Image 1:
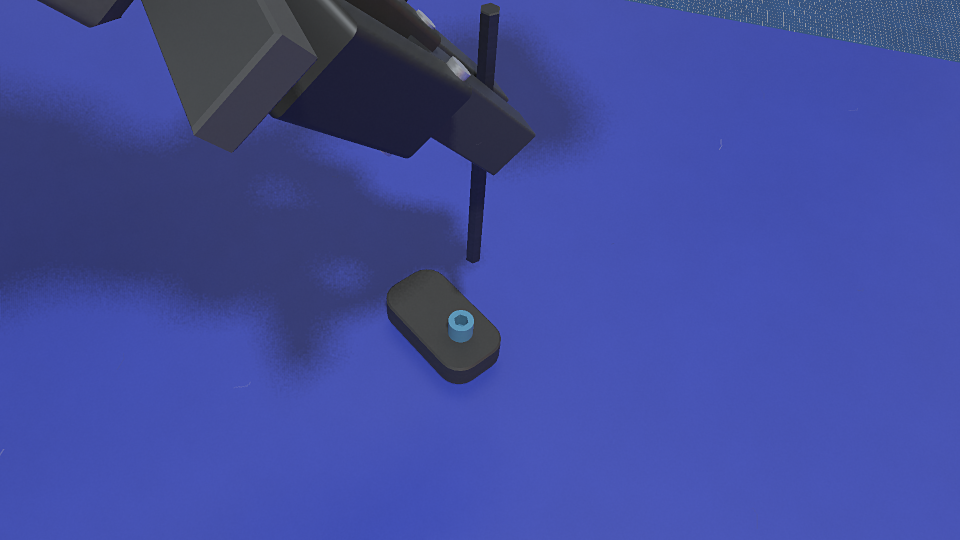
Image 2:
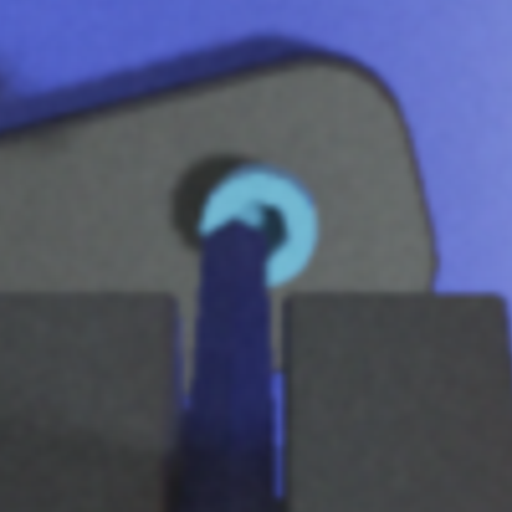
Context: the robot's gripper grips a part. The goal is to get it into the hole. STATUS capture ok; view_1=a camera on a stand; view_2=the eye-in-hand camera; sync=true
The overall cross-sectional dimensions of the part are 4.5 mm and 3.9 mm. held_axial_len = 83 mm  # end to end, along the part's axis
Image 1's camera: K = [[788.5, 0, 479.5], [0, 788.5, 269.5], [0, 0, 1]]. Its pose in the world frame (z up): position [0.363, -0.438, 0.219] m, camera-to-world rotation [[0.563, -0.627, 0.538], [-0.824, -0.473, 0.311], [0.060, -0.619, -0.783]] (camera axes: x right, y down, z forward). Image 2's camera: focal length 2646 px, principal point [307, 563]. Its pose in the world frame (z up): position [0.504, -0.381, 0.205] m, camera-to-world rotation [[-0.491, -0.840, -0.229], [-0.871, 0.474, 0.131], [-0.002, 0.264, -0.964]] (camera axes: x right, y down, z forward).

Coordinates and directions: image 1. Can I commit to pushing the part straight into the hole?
No. Roll the part 15° anticlockwise, as seen from its back end. Shift the part 2 mm to the left and 2 mm toward the viewer. Then push it straight in.
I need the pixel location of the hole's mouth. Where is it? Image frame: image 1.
[461, 320]
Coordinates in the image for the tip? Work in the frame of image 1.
[473, 257]
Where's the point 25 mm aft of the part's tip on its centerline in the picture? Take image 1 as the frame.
[477, 199]
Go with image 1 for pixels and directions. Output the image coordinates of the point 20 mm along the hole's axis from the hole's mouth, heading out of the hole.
[464, 281]
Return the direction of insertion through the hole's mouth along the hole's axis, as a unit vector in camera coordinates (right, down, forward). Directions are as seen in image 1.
[-0.06, 0.62, 0.78]
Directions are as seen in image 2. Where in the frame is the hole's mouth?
[259, 230]
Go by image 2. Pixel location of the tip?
[235, 250]
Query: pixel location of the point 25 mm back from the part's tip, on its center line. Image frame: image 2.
[233, 335]
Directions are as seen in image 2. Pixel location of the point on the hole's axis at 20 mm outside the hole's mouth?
[253, 275]
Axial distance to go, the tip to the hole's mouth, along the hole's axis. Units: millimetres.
29 mm
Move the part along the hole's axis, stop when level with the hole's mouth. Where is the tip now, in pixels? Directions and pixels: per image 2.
[246, 190]
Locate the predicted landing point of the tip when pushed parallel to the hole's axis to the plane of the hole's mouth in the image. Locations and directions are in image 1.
[468, 315]
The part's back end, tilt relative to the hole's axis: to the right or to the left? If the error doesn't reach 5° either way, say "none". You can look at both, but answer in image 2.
none
